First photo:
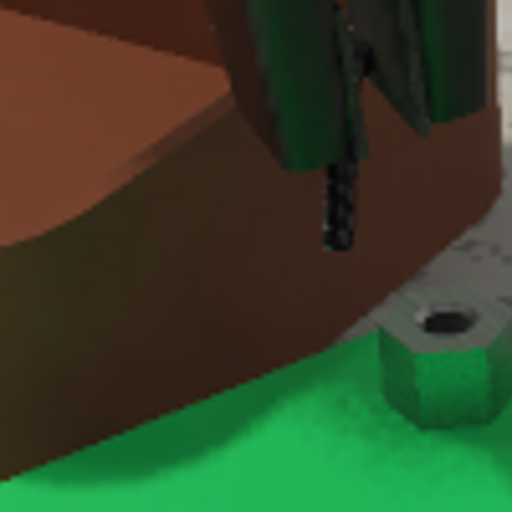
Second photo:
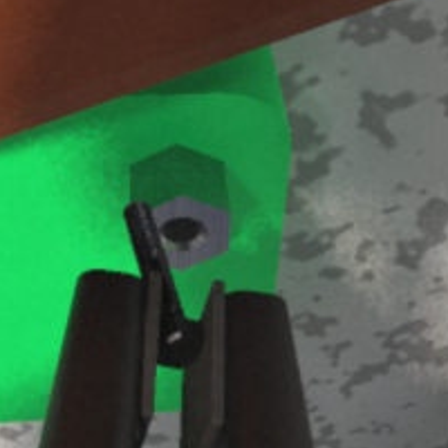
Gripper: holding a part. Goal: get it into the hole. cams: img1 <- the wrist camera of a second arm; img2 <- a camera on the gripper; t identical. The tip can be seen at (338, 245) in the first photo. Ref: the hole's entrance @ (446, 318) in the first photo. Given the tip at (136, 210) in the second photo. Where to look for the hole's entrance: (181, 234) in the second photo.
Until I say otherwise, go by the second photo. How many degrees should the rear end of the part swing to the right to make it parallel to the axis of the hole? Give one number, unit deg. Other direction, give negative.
-9.5
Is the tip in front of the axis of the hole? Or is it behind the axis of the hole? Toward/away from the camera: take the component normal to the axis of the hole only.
In front
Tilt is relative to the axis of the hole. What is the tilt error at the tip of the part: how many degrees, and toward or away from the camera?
1.9° away from the camera
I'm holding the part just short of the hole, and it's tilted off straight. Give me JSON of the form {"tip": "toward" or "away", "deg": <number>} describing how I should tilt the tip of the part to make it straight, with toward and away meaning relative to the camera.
{"tip": "toward", "deg": 1.9}
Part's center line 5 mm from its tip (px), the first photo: (340, 194)
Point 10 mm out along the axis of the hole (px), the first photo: (441, 223)
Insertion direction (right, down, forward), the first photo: [0.05, 0.81, 0.58]
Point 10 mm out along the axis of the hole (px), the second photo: (188, 303)
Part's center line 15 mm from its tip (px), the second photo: (169, 318)
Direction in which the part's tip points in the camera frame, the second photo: [-0.27, -0.66, 0.70]
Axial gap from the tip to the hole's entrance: 5.1 mm
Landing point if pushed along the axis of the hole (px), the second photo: (134, 175)
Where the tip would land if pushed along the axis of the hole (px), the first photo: (342, 293)
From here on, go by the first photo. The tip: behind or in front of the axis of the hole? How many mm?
Behind, 5.6 mm
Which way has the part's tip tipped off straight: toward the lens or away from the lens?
Toward the lens, by 7.0°.
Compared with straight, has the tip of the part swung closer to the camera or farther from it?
closer
